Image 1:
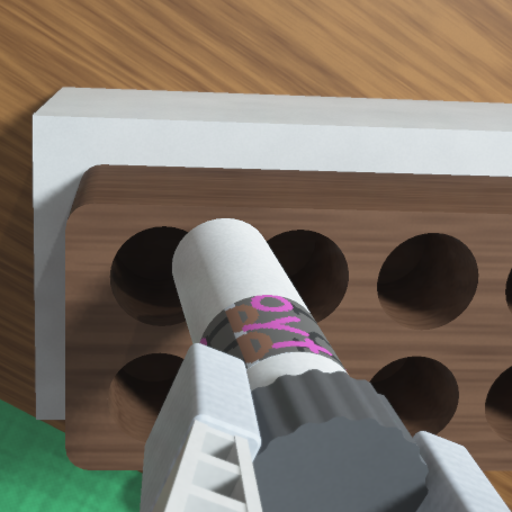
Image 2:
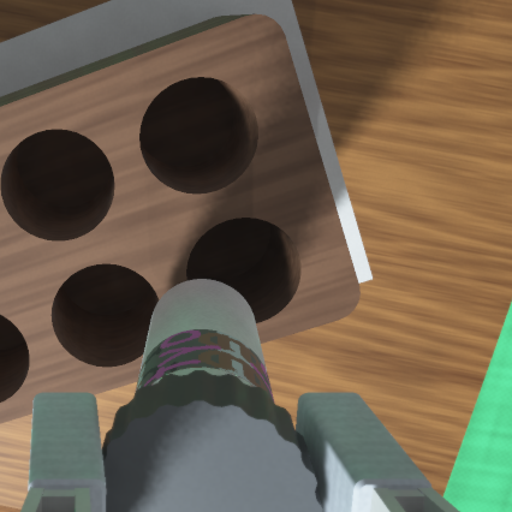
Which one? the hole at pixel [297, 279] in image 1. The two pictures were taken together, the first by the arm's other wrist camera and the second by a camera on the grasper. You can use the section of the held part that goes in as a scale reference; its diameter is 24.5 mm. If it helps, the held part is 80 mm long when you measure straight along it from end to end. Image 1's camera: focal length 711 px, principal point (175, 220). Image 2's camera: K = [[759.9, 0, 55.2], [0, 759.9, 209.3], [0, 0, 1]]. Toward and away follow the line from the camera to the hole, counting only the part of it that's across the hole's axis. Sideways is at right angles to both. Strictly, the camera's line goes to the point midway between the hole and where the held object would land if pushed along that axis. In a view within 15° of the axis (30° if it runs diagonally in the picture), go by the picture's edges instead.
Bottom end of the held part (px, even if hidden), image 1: (220, 262)
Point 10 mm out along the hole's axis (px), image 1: (306, 293)
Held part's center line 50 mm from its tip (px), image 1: (274, 382)
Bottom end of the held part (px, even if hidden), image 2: (202, 328)
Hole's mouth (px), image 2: (106, 316)
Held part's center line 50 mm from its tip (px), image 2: (203, 416)
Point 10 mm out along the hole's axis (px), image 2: (106, 332)
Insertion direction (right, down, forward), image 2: [0.06, -0.24, 0.97]
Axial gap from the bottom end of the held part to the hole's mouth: 8.1 mm
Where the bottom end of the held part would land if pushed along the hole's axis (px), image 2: (198, 315)
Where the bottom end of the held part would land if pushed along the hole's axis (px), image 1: (216, 252)
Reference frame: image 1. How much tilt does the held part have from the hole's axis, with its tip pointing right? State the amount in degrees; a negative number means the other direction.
-1
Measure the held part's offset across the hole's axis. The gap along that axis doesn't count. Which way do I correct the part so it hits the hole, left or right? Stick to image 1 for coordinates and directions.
right
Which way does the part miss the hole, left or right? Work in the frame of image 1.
left
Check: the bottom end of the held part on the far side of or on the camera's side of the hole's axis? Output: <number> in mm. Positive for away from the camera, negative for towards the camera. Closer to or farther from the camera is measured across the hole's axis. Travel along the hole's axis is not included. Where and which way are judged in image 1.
-16.9
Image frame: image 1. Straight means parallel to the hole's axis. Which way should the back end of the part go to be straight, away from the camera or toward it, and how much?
Toward the camera, 8 degrees.
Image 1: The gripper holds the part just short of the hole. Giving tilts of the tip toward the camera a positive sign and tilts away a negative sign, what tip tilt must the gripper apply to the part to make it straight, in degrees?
-8°
